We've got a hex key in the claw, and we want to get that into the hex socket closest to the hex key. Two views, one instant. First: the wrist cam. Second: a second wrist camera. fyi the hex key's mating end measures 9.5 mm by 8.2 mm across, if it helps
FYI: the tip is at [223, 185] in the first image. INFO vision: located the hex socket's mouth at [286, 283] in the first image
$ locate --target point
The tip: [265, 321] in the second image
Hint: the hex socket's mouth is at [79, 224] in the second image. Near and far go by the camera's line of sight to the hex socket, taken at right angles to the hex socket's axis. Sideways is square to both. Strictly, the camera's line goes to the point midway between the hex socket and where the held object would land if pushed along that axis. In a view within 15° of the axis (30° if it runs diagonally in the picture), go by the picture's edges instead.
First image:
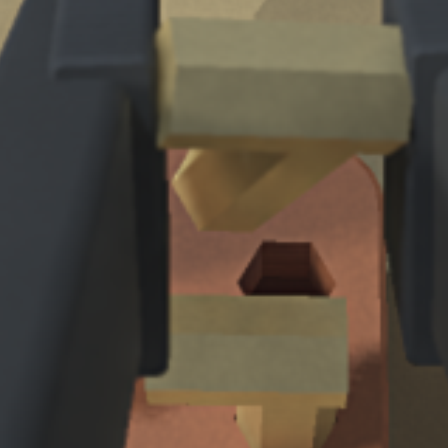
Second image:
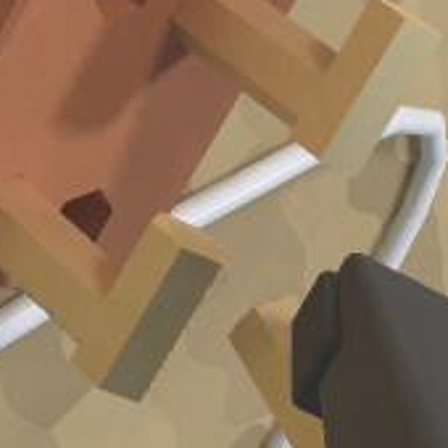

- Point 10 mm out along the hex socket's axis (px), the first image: [288, 251]
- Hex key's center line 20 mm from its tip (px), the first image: [280, 134]
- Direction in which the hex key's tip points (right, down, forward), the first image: [-0.23, 0.35, 0.91]
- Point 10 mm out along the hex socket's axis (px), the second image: [133, 272]
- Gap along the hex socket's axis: 28.0 mm
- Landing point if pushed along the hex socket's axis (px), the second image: [103, 180]
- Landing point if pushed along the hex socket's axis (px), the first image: [226, 284]

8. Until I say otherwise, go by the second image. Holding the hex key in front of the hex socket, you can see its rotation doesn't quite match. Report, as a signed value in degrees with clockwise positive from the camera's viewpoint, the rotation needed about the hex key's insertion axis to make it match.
+3.4 degrees

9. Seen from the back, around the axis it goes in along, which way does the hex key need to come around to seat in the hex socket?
Clockwise

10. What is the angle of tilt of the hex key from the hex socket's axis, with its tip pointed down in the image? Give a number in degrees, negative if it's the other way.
-15.6

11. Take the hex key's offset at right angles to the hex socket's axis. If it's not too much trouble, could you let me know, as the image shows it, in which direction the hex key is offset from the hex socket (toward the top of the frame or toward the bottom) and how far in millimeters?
Toward the top of the frame, 5.6 mm

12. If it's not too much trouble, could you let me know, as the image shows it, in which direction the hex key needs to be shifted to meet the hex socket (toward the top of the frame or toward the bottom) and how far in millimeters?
Toward the bottom of the frame, 5.6 mm

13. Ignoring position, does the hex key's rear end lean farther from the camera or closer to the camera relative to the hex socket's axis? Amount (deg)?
3.2° closer

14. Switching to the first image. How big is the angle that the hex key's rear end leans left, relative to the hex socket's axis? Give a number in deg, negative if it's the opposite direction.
-13.5

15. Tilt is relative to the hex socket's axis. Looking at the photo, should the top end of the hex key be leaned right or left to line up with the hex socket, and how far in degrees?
Left, 13.5°

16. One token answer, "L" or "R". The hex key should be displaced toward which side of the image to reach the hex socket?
R
